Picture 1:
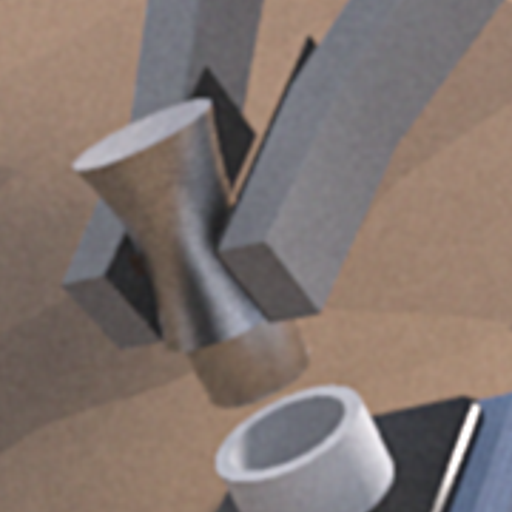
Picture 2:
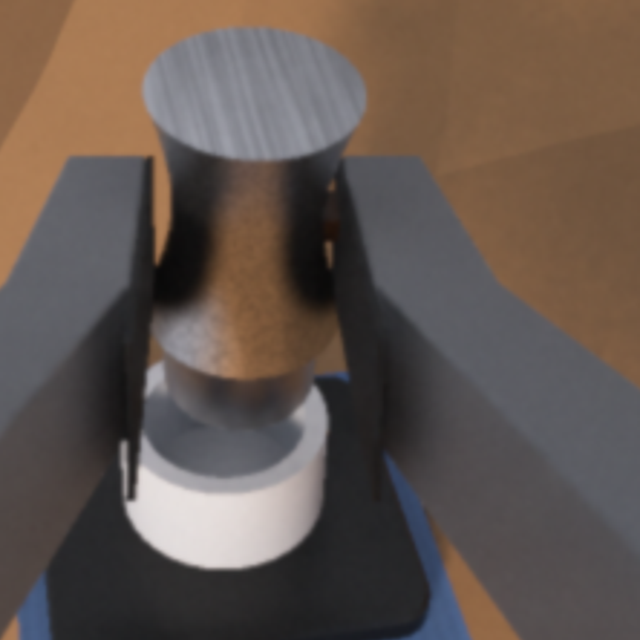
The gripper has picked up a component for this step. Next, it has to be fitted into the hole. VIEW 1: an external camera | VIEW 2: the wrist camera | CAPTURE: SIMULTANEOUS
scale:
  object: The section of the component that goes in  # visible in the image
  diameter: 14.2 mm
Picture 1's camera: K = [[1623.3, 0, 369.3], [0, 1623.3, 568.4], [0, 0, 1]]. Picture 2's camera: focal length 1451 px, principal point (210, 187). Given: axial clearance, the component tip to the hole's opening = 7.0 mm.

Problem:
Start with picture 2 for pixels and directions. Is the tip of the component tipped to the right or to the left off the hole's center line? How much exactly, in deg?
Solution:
left, 1.6°

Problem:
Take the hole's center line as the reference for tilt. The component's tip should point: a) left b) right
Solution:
b

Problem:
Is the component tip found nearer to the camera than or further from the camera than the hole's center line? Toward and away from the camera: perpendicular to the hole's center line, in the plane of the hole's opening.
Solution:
nearer

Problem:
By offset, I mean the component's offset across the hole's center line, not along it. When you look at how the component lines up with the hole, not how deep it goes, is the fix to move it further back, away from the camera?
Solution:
Yes
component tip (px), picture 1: (261, 380)
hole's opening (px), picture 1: (287, 432)
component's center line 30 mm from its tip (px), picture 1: (154, 161)
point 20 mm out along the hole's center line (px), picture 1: (217, 298)
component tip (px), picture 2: (238, 376)
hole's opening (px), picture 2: (223, 416)
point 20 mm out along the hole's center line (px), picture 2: (224, 257)
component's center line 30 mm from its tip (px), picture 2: (252, 124)
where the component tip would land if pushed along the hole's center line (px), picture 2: (237, 428)
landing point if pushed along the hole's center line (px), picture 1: (284, 425)
